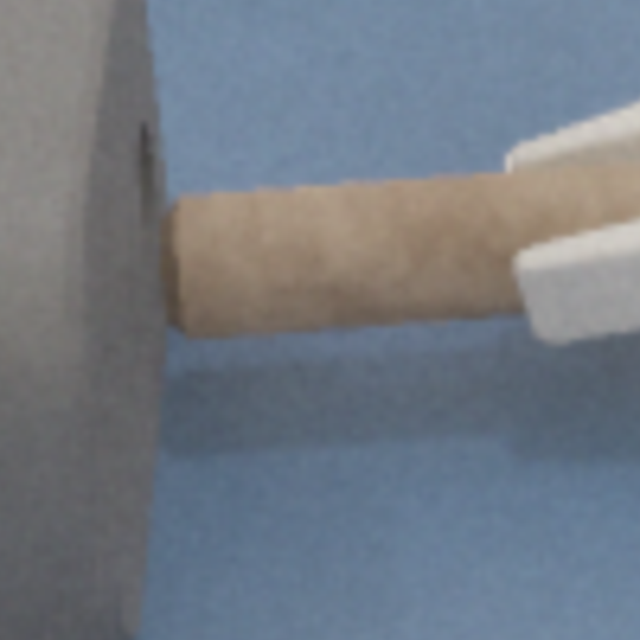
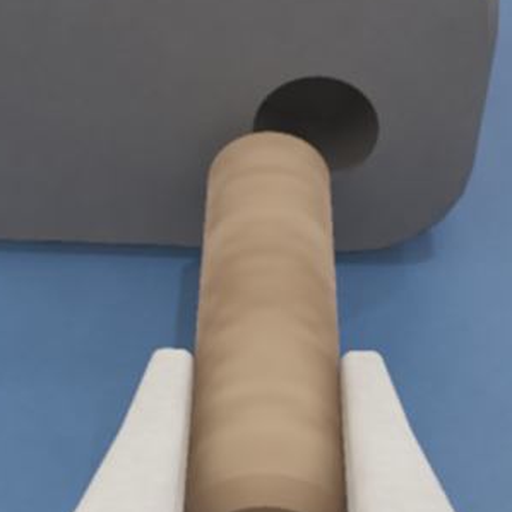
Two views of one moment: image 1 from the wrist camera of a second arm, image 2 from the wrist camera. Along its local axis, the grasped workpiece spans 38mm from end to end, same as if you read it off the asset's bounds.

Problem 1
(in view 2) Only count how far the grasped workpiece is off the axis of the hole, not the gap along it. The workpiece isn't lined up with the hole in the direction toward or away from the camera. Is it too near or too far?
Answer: Too far

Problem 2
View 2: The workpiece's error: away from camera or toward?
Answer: Away from the camera.

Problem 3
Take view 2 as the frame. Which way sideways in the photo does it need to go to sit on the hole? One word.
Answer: right

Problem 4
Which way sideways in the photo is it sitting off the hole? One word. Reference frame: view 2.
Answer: left
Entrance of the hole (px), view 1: (147, 196)
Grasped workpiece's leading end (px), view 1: (166, 269)
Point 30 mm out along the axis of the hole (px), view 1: (570, 165)
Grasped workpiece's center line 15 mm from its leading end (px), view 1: (379, 253)
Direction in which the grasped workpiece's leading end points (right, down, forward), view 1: [-1.00, 0.07, -0.05]
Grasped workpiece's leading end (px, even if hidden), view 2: (268, 173)
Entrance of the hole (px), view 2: (315, 130)
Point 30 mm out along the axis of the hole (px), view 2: (327, 390)
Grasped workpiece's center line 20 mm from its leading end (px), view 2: (267, 336)
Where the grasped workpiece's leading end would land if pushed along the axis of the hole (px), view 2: (269, 166)
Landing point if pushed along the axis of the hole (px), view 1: (150, 270)
